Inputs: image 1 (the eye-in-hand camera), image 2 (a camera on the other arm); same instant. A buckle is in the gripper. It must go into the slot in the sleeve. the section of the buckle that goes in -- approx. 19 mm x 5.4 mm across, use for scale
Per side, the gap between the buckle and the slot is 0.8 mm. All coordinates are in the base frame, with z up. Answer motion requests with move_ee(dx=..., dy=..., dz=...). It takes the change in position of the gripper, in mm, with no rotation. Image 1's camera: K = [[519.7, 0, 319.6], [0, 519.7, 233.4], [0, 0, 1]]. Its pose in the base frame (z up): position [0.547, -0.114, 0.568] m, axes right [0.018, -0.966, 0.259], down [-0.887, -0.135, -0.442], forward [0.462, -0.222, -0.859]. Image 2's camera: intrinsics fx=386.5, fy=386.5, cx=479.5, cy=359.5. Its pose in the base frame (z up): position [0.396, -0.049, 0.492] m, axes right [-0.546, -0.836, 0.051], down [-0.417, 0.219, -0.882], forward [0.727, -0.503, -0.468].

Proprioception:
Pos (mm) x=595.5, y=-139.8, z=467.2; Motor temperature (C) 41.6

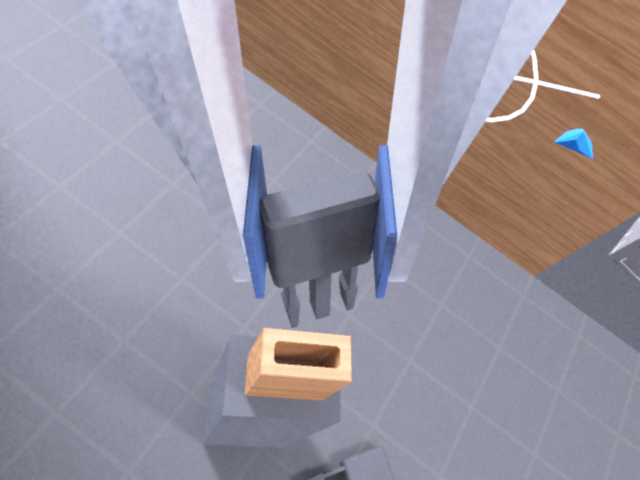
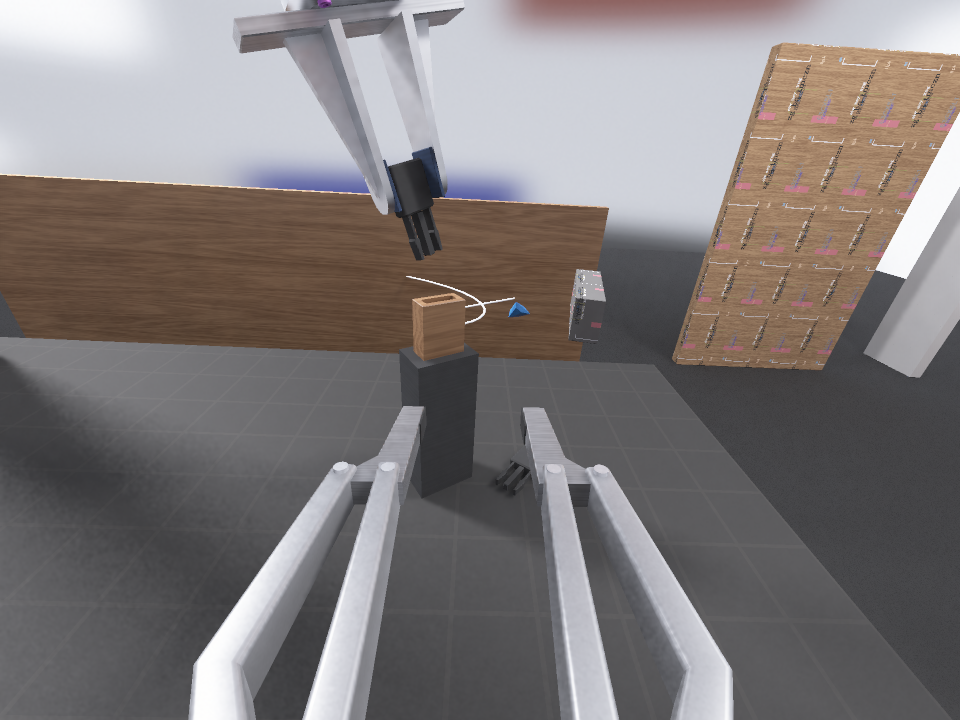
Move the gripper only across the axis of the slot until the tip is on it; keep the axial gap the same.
move_ee(dx=-5.7, dy=-2.9, dz=0.0)
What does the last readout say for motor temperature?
41.6 C
